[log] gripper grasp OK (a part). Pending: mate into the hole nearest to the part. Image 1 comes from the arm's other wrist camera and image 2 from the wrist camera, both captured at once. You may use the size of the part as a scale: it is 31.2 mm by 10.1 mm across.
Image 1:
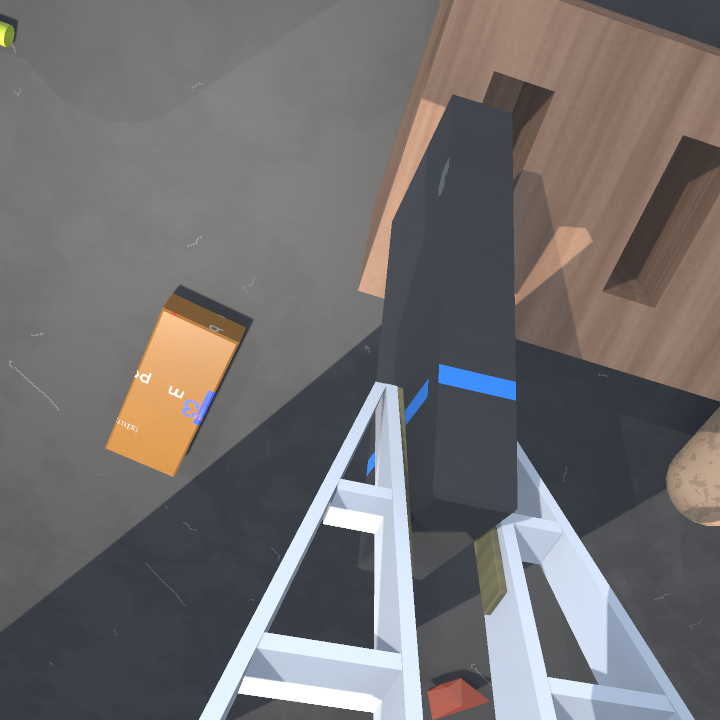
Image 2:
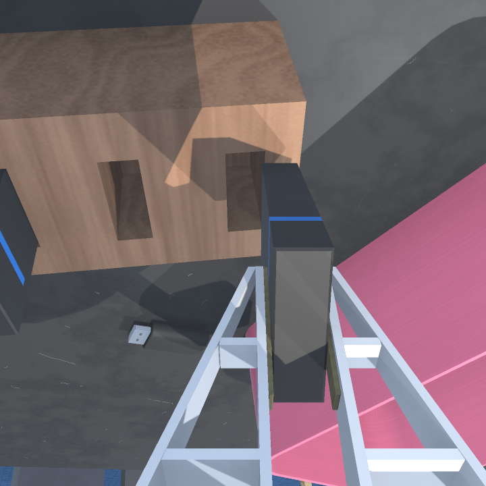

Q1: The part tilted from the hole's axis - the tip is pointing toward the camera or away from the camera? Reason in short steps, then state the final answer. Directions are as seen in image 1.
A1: Tip at (446, 169)
50 mm back along its center line: (433, 425)
If it were straight, that would be at (457, 291)
The difference has a component of 150.3 px away from the camera
At about 6.74 px/mm, that's 150.3 / 6.74 = 22.3 mm
Its rear end leans asin(22.3 / 50) = 26° that way, so its tip points toward the camera
=> toward

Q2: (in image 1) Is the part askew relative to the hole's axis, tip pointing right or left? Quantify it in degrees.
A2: right, 8 degrees

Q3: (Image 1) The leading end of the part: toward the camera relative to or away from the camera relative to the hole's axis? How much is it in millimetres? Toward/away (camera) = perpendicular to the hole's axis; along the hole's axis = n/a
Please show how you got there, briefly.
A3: Image 1: tip at (446, 169), hole at (490, 168)
Image 2: tip at (278, 214), hole at (245, 194)
Let g be the gap along the axis, d the offset away from image 1's camera, and s the offset to the right in image 1
s ≈ -7.7 mm
In image 1 it looks -2.0 mm out along the axis: 0.29 g + 0.95 d + 0.09 s = -2.0
In image 2 it looks 7.5 mm out along the axis: 0.68 g - 0.67 d + 0.29 s = 7.5
Solving: g = 10.0 mm, d = -4.4 mm
=> toward, 4.4 mm
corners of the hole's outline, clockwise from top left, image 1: (494, 71), (555, 91), (486, 255), (431, 237)
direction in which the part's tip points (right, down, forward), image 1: [0.09, -0.84, 0.53]
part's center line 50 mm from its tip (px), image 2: (292, 288)
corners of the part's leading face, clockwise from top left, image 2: (263, 164), (295, 164), (291, 261), (262, 261)
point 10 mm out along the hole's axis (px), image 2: (248, 217)
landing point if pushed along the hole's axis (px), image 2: (273, 192)
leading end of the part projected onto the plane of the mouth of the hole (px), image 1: (445, 154)
